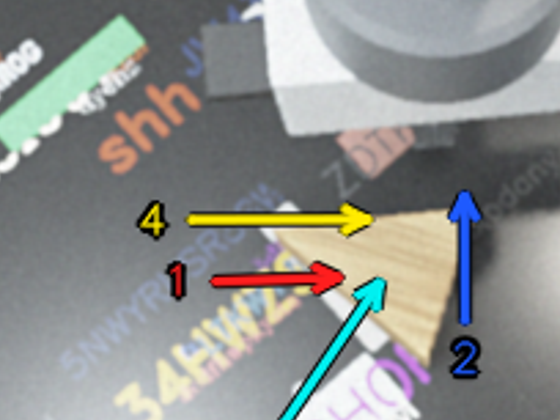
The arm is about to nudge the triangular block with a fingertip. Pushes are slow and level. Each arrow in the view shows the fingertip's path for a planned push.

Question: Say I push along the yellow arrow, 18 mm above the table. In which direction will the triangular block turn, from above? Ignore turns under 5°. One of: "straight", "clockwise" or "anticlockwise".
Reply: straight
